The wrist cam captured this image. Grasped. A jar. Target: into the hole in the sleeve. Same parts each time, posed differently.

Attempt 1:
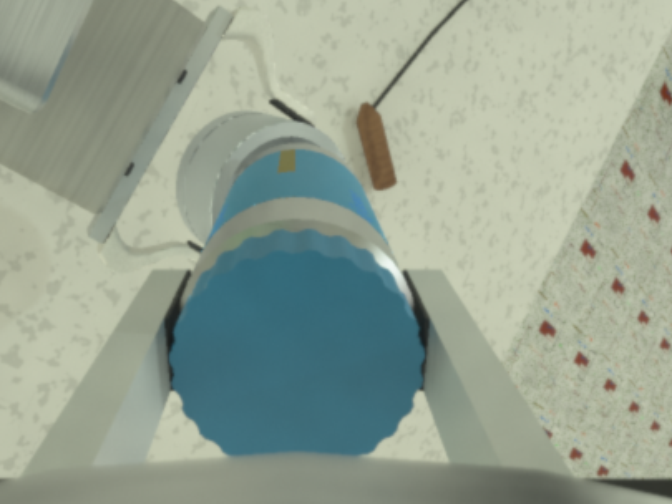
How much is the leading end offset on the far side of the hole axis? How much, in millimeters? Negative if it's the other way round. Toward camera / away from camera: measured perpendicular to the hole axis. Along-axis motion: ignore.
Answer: -2.5
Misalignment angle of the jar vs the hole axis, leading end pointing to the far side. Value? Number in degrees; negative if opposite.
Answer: 28
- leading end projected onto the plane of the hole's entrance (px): (279, 204)

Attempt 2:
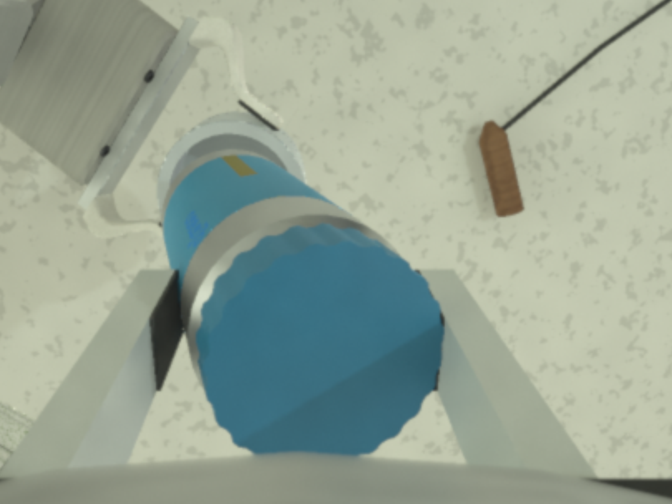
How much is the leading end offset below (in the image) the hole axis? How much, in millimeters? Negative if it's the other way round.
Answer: 0.1
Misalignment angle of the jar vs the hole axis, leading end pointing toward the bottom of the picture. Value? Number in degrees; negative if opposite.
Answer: 1
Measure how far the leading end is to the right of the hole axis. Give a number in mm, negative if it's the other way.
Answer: 3.3
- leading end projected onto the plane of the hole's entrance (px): (240, 198)

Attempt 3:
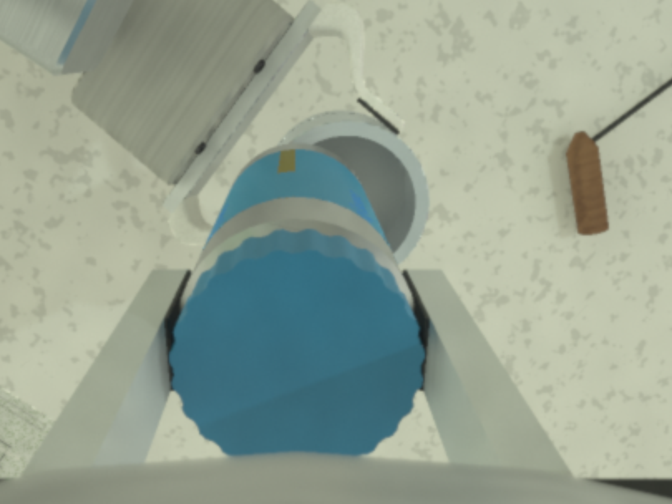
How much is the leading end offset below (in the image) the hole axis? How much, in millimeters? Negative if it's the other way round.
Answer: 1.3
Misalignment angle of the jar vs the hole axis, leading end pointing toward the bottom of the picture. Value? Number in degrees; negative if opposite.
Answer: 0
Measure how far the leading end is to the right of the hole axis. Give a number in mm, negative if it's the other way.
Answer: -16.1
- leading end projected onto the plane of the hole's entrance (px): (297, 211)

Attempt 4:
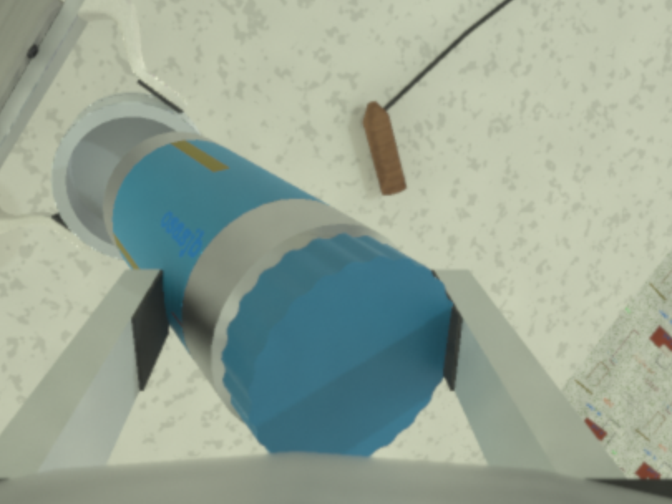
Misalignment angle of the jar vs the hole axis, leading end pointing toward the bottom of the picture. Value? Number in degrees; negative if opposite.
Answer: -2
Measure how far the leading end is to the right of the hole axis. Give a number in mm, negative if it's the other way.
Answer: 12.1
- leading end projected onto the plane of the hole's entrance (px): (172, 185)

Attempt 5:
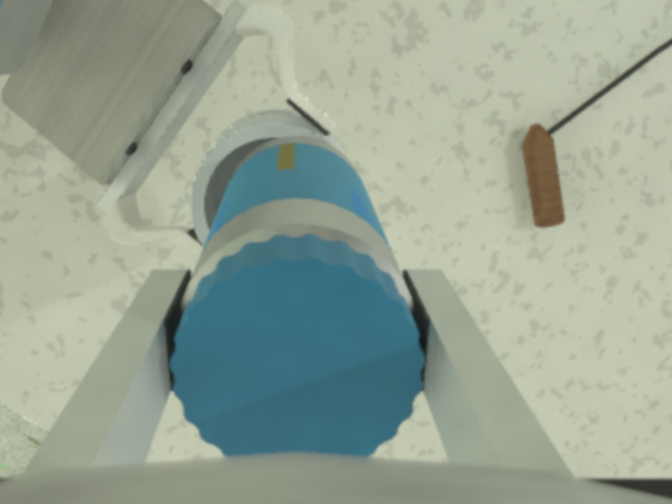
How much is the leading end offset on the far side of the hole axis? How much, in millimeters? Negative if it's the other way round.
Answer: -2.2
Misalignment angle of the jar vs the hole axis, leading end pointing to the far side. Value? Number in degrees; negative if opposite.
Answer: 0
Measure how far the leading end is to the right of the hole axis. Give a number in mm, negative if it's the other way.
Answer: 7.2
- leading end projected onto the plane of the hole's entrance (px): (296, 204)

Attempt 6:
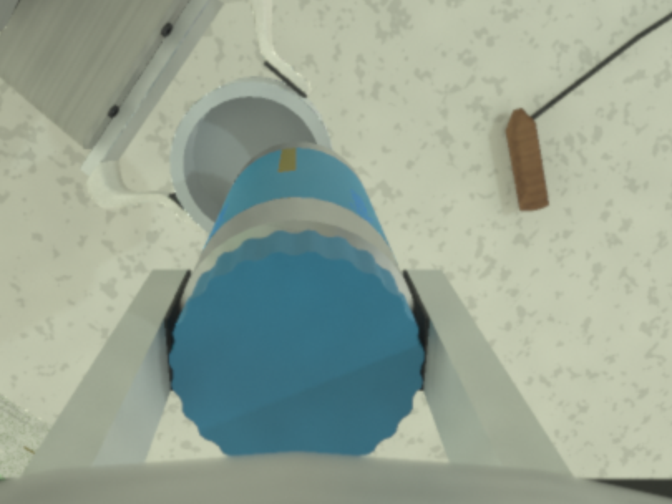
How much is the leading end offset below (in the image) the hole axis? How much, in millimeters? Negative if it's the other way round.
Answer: 12.1
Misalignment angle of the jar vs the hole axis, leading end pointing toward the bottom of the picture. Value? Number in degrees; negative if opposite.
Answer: 0
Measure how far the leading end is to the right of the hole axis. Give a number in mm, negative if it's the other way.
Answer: 15.8
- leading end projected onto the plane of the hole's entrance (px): (297, 203)
